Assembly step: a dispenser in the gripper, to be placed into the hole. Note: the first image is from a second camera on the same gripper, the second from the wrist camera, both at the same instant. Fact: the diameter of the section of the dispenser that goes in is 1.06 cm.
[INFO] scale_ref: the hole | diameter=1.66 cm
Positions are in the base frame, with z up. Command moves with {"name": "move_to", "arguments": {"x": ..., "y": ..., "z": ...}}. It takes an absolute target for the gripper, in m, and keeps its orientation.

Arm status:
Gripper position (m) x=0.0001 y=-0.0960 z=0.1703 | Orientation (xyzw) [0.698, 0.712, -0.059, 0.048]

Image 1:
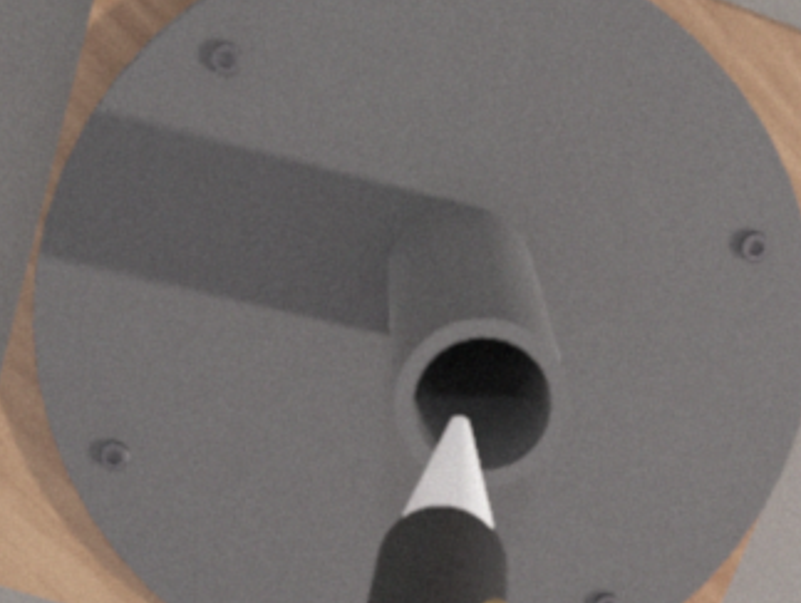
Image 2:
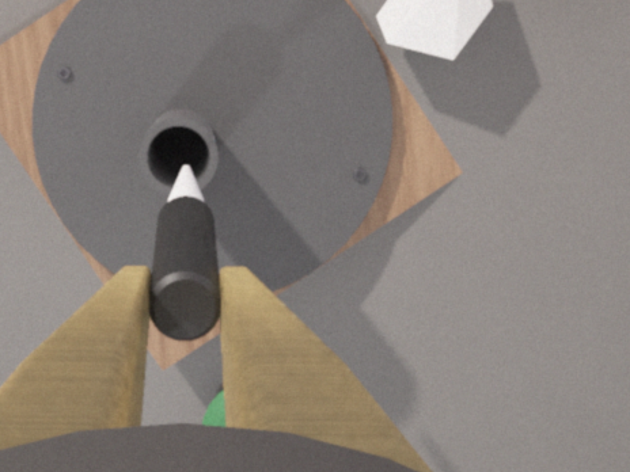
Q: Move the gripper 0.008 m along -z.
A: {"name": "move_to", "arguments": {"x": 0.0001, "y": -0.0960, "z": 0.1623}}
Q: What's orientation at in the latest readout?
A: [0.698, 0.712, -0.059, 0.048]
